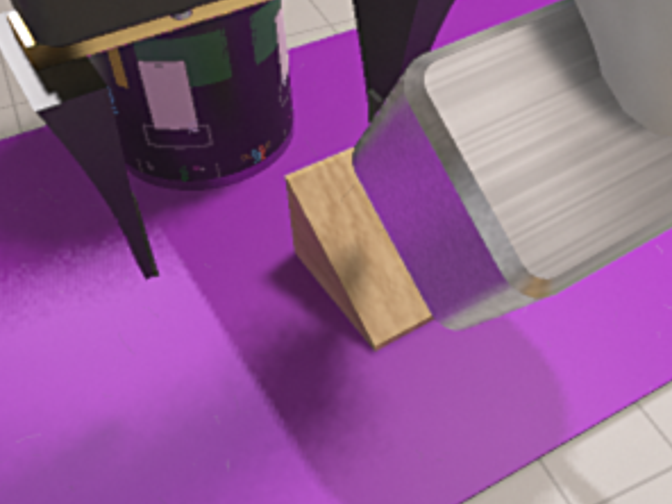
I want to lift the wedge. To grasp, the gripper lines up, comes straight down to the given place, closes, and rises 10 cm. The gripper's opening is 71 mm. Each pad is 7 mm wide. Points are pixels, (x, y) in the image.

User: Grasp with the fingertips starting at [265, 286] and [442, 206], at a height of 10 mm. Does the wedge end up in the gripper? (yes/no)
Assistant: yes
